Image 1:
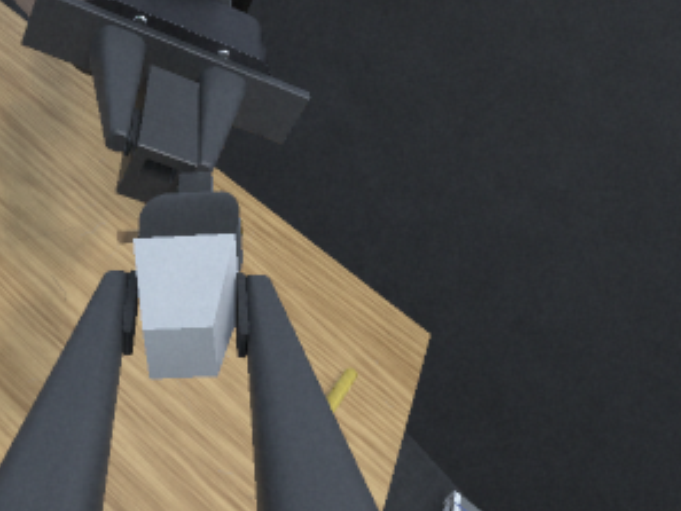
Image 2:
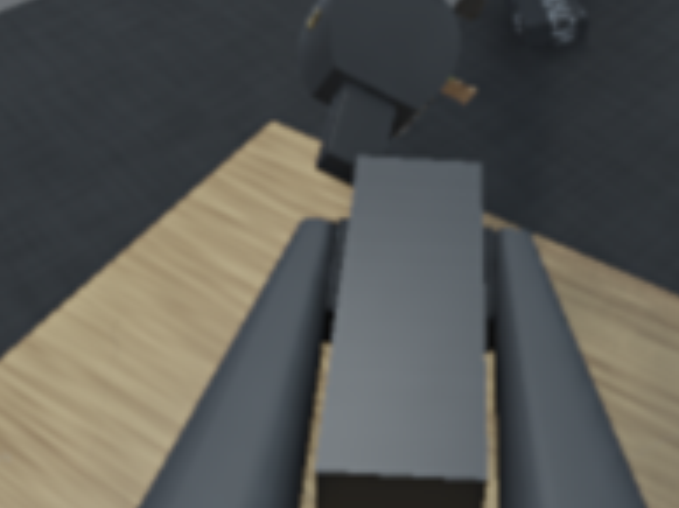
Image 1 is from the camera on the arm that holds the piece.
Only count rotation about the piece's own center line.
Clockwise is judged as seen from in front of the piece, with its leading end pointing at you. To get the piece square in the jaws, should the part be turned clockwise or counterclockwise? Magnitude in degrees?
Counterclockwise, 7°
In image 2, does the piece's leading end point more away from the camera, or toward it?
Toward
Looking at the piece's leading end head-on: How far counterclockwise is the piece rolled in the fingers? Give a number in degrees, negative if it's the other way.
-7
